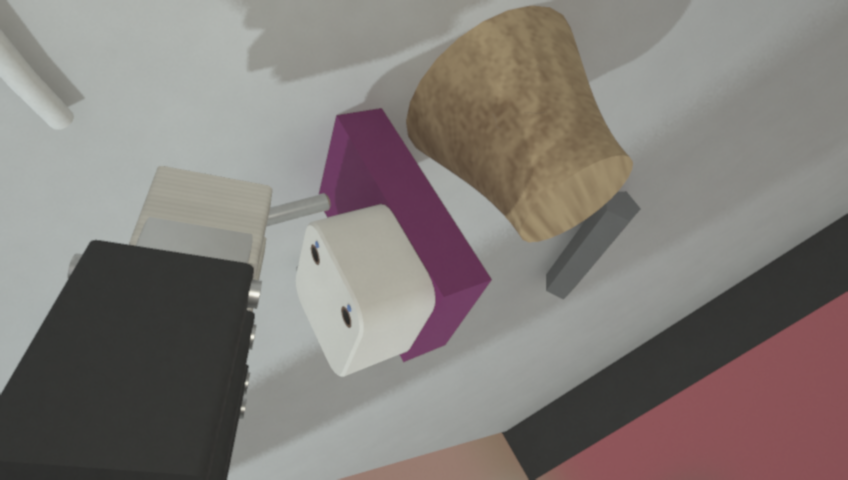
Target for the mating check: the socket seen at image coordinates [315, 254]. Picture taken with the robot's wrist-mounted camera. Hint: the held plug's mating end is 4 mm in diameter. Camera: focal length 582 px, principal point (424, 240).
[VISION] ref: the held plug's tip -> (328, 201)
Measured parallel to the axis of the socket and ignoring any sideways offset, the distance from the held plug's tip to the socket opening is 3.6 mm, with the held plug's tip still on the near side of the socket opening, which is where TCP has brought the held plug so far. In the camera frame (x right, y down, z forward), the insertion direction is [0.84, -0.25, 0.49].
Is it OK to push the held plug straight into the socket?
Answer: Not yet. Swing the held plug's back end 7 deg closer to the camera, pivoting on its leading end. Shift the held plug 12.4 mm down in the image and 29.4 mm farther from the camera. Then slide it straight in.
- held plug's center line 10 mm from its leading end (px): (286, 212)
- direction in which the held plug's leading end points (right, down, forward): [0.88, -0.28, 0.38]
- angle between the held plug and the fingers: 63 deg
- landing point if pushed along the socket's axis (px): (342, 197)
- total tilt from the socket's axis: 7 deg
